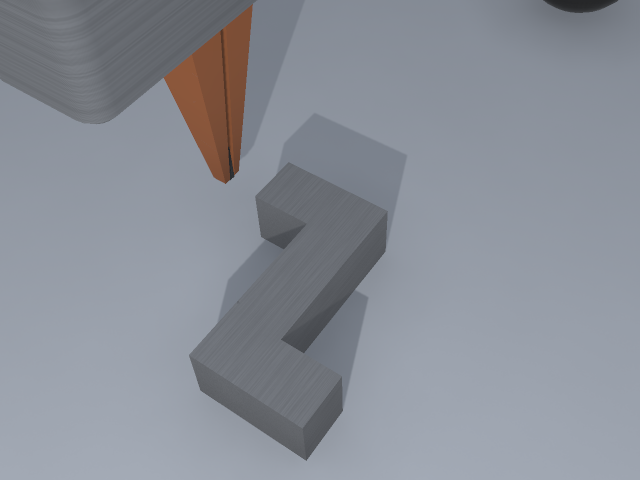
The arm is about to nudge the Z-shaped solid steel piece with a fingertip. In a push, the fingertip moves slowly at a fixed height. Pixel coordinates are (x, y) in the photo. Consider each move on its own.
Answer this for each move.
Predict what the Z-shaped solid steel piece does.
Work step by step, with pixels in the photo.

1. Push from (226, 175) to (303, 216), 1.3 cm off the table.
Center of mass: (296, 298)
Looking along the push, its line passes 3.8 cm left of the center of mass.
Pushing on the left turns it clockwise.
Answer: It slides, and turns clockwise by about 10° (seen from above).

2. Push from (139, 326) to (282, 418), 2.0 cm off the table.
Center of mass: (296, 298)
Looking along the push, its line passes 4.9 cm right of the center of mass.
Pushing on the right turns it counterclockwise.
Answer: It slides, and turns counterclockwise by about 35° (seen from above).

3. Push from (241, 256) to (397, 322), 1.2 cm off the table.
Center of mass: (296, 298)
Looking along the push, its line passes 1.0 cm left of the center of mass.
Pushing on the left turns it clockwise.
Answer: It slides, and turns clockwise by about 30° (seen from above).
